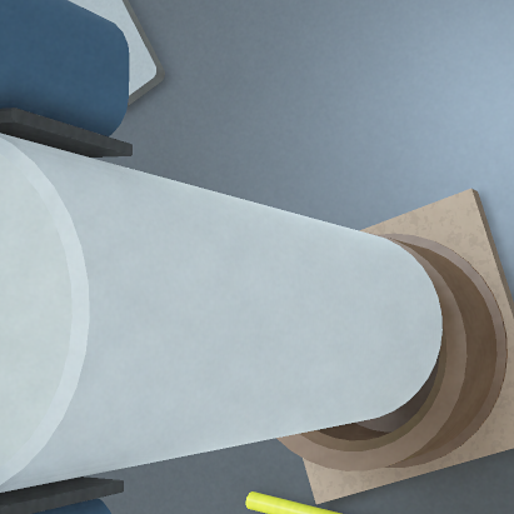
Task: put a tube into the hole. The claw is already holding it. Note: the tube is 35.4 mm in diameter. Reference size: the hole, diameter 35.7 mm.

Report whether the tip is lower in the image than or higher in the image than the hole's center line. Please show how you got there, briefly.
Tip at (350, 326), hole at (349, 351)
Gap along the axis ≈ 11.4 mm
Pushed straight in, it lands at (370, 327)
Its miss has a component of 24.2 px toward the top of the picture
Scale that way ≈ 5.06 px/mm
Offset = 24.2 / 5.06 = 4.8 mm
Answer: Higher

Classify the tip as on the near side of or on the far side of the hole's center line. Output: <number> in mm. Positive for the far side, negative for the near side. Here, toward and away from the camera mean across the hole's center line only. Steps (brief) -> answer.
Tip at (350, 326), hole at (349, 351)
Gap along the axis ≈ 11.4 mm
Pushed straight in, it lands at (370, 327)
Its miss has a component of 20.8 px to the near side
Scale that way ≈ 4.78 px/mm
Offset = 20.8 / 4.78 = 4.4 mm
Answer: -4.4

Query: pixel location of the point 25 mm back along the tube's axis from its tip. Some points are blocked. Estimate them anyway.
(299, 324)

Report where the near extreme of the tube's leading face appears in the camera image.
(442, 326)

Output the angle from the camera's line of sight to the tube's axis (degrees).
20°
